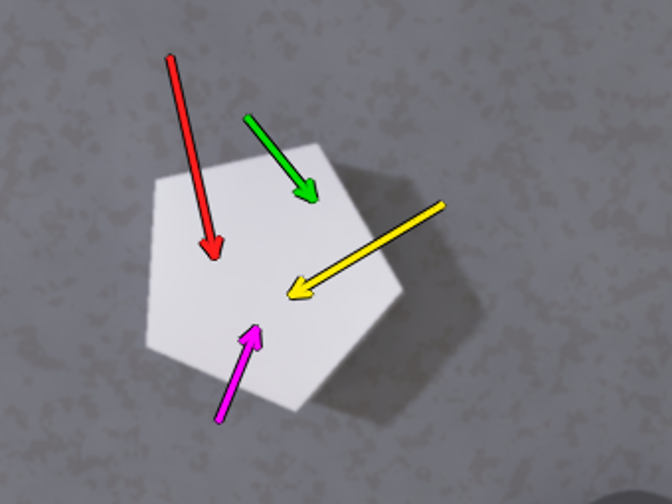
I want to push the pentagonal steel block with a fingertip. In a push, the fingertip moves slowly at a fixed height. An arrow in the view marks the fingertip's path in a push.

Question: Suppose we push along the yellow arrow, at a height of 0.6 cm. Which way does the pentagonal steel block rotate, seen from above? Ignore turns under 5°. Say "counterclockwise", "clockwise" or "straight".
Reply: clockwise
